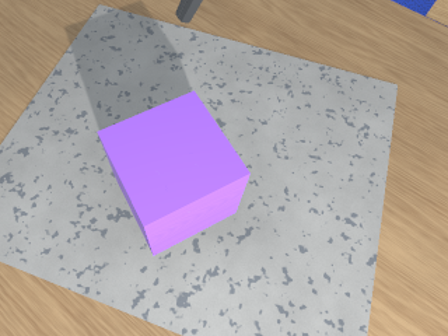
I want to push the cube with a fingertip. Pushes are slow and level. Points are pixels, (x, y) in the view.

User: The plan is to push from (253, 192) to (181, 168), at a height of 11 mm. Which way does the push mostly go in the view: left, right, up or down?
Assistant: left

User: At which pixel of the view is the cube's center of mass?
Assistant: (173, 176)

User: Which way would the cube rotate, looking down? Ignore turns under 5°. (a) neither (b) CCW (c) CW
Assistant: b
